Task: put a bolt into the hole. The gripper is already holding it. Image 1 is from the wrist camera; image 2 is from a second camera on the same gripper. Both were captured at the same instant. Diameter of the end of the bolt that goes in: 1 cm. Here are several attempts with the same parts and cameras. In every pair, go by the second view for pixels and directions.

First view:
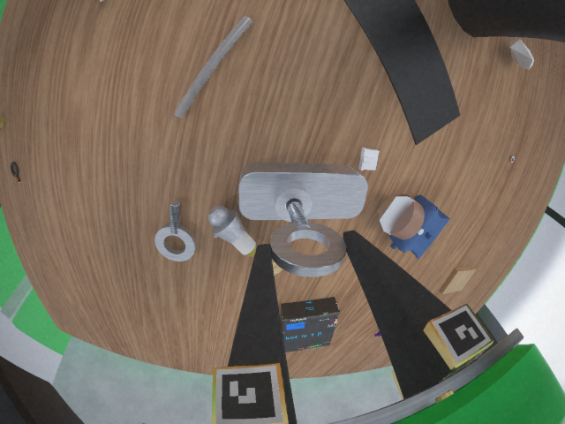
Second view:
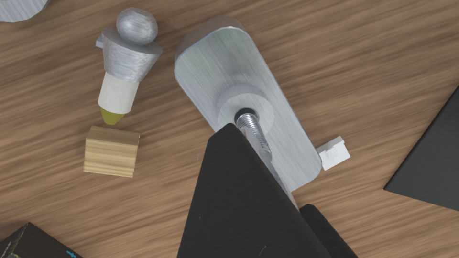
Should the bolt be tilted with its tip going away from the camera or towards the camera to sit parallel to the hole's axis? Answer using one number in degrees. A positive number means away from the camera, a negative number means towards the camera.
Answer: 0.0
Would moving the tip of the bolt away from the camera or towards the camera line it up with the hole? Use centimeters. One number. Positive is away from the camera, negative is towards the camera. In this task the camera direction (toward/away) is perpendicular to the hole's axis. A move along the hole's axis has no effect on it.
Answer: 0.0
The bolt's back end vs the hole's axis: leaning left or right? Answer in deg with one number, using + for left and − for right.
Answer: 0.0
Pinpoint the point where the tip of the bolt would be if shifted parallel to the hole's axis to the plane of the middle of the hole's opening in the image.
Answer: [246, 119]

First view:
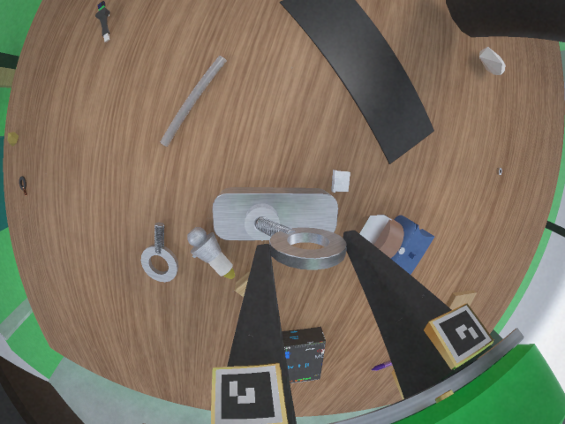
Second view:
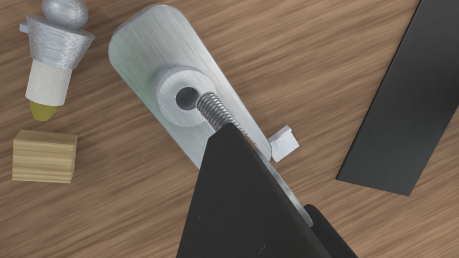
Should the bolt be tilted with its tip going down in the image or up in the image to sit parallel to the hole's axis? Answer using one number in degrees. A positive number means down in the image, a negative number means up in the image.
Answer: +26.9
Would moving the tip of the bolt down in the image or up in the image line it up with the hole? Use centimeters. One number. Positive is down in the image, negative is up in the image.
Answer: +0.3
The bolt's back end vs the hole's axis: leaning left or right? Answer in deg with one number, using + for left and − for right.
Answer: -18.5
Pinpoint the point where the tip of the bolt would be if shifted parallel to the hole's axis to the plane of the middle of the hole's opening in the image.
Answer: [198, 91]
